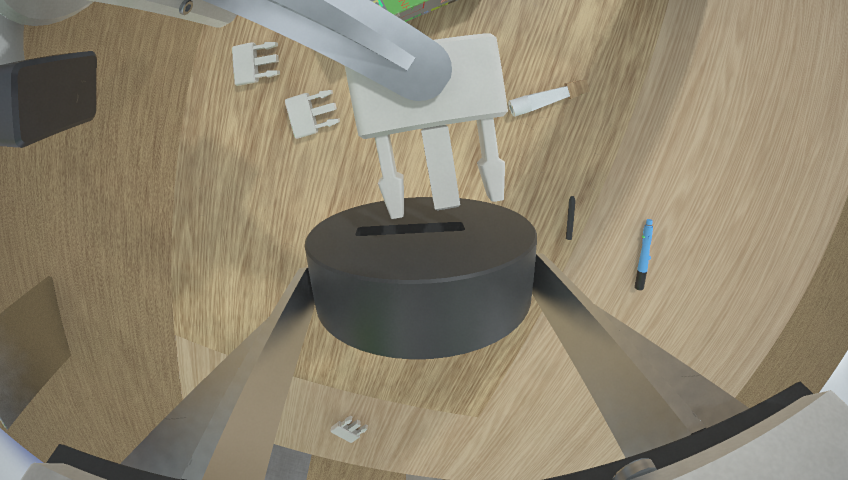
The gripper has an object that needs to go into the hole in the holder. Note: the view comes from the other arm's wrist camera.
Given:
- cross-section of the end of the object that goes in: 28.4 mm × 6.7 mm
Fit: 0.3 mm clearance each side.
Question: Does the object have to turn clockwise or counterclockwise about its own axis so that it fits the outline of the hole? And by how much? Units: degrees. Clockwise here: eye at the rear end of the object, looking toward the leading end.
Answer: 1 deg counterclockwise
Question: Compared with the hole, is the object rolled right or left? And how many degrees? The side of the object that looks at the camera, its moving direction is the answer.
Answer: 1 deg left
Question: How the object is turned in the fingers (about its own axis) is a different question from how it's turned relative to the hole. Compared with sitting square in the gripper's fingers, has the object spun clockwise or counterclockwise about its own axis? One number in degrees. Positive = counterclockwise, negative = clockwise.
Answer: 0
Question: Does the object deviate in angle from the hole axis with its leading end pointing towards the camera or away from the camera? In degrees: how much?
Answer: 1 deg towards
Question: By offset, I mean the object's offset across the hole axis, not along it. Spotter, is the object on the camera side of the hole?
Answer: Yes
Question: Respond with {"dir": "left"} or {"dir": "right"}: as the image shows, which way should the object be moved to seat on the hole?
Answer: {"dir": "left"}
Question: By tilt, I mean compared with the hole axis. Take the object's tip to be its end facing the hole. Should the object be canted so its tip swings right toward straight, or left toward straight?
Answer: Left
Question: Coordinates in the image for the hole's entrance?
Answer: [410, 228]
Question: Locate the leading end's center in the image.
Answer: [446, 205]
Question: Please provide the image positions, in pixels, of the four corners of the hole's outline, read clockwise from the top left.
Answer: [357, 226], [461, 221], [465, 230], [354, 236]
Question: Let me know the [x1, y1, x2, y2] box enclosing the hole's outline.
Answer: [354, 221, 465, 236]
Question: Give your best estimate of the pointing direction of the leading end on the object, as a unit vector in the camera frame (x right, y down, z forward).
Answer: [0.17, 0.92, 0.35]
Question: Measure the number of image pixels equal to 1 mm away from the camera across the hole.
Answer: 1.3
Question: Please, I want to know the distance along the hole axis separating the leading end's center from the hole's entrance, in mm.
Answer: 9.7
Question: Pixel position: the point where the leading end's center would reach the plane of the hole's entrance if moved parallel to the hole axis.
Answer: [447, 244]
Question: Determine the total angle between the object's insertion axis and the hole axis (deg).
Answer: 8
